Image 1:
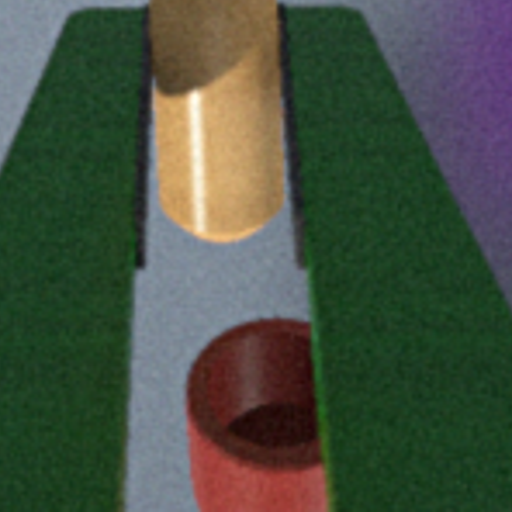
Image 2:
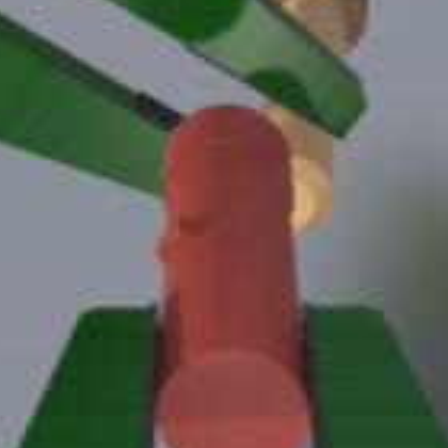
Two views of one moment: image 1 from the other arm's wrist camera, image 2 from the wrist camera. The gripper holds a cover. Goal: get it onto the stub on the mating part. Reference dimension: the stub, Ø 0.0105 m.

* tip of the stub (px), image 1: (222, 217)
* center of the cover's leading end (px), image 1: (277, 387)
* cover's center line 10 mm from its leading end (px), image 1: (284, 490)
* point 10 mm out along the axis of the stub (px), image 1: (227, 327)
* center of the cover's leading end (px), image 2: (227, 159)
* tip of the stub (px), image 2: (288, 203)
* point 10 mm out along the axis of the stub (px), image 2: (282, 246)
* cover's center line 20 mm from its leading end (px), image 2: (229, 261)
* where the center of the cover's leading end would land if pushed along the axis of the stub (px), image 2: (234, 131)
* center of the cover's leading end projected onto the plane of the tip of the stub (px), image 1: (273, 299)
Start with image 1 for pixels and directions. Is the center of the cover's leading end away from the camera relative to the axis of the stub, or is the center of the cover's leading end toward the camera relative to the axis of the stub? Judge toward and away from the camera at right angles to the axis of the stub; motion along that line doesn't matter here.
toward
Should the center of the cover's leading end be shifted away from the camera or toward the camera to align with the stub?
away
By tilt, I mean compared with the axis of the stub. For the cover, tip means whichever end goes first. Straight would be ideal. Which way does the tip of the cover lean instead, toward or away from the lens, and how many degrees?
Toward the lens, 7°
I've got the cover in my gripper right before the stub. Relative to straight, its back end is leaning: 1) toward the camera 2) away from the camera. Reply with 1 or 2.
2
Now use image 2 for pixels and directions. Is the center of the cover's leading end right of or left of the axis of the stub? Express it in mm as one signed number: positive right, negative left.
-8
